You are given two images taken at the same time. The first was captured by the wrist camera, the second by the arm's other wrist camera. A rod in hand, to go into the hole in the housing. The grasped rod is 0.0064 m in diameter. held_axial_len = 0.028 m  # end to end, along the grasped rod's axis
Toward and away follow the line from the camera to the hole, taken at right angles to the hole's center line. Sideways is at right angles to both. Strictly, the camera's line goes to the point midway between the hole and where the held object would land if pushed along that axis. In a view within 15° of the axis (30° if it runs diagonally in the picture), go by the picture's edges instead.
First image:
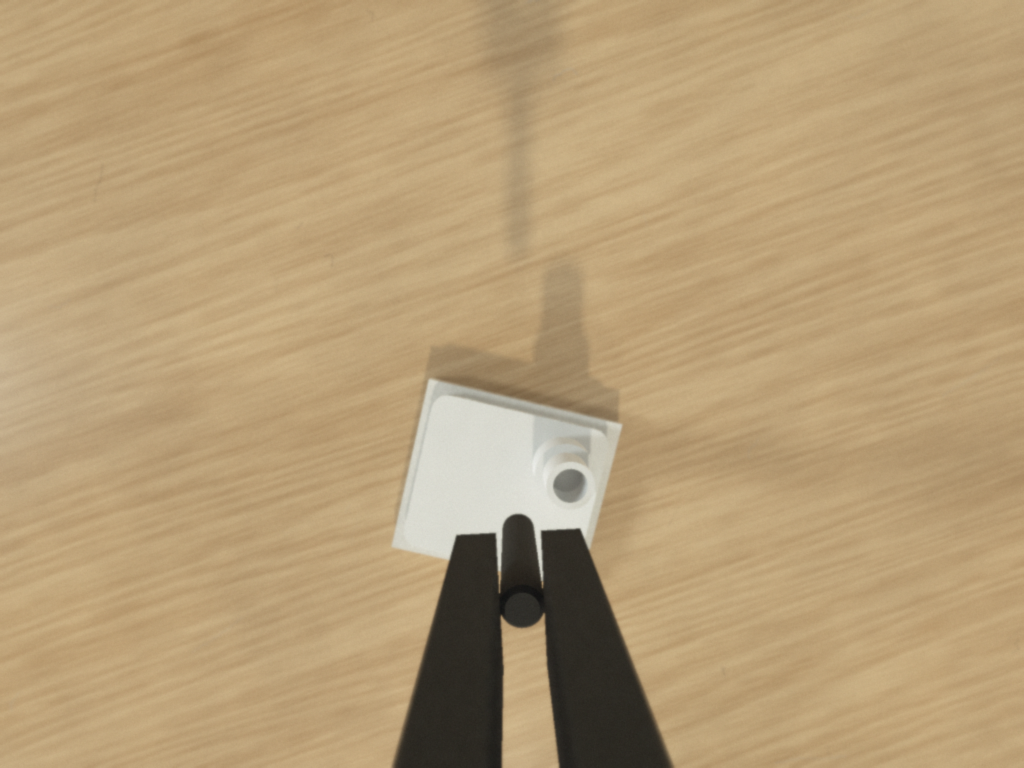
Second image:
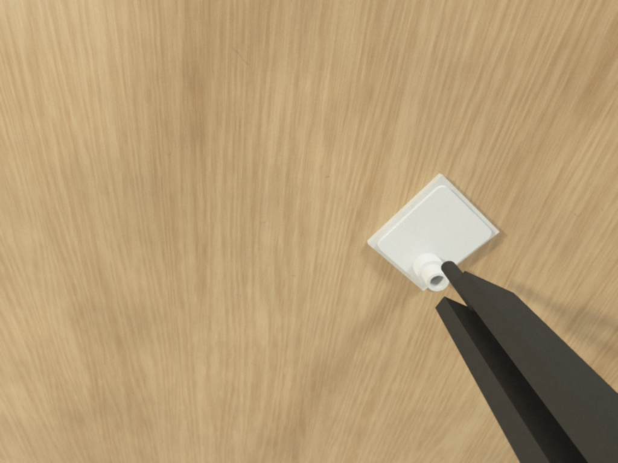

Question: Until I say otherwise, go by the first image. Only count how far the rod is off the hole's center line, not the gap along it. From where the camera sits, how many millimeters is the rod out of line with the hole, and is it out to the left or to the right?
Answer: 12 mm, to the left

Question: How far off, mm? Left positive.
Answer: 12 mm

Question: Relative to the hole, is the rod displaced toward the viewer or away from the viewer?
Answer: Away from the viewer

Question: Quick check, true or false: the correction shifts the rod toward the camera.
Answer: True

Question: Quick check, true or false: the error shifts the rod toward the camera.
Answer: False
